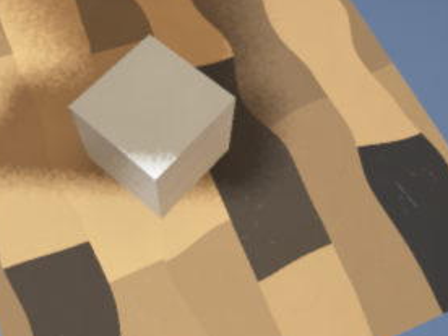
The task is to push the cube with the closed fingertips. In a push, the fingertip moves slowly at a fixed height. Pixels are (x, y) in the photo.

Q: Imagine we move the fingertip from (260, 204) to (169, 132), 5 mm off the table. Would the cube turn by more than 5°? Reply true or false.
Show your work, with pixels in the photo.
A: In the photo, it goes mostly left.
The center of mass is at (155, 129). Projected to the push's height, it's at (158, 149).
The push's line passes above the center of mass.
Pushing left, above the center of mass, turns it counterclockwise.
Answer: true
